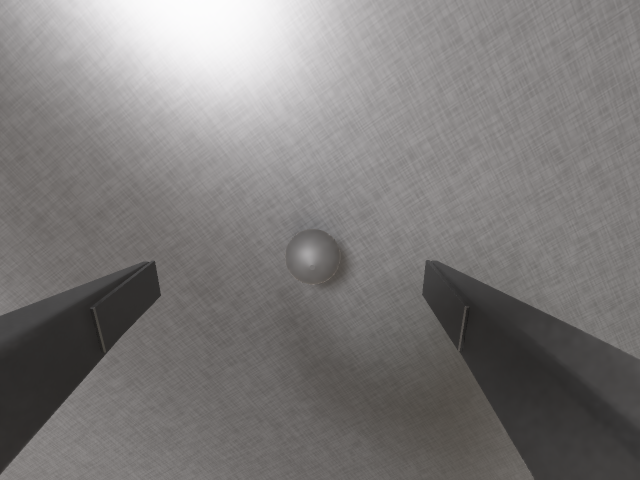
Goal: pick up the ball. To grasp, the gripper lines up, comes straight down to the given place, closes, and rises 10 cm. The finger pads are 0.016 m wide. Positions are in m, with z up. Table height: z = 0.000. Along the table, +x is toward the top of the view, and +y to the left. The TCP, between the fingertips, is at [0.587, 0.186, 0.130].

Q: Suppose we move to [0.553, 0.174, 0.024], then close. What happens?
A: It's held firmly, and lifts cleanly.

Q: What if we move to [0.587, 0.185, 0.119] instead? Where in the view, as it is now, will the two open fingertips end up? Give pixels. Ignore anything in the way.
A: [170, 268] and [417, 267]

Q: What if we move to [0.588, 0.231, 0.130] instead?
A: [47, 276] and [313, 275]
